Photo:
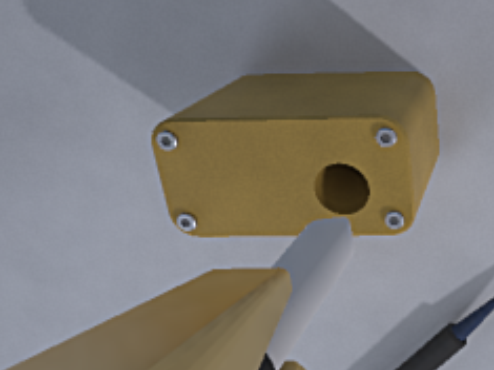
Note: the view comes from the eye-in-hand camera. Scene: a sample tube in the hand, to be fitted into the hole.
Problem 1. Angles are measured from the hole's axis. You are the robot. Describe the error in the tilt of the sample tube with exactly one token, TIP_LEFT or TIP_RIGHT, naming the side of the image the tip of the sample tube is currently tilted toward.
TIP_RIGHT

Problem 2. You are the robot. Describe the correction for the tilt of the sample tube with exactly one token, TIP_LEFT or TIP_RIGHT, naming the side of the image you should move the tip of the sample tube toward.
TIP_LEFT

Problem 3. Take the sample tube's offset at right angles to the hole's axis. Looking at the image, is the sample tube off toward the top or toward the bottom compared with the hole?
It's off toward the top of the image.

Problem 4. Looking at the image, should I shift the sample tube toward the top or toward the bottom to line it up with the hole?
Shift it toward the bottom of the image.
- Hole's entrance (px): [341, 189]
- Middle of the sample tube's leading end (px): [343, 222]
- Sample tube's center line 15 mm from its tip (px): [320, 253]
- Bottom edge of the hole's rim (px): [344, 214]
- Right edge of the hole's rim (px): [369, 189]
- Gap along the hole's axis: 22.7 mm
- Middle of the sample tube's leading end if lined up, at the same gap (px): [315, 228]
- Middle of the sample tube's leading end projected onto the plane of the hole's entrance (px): [366, 184]
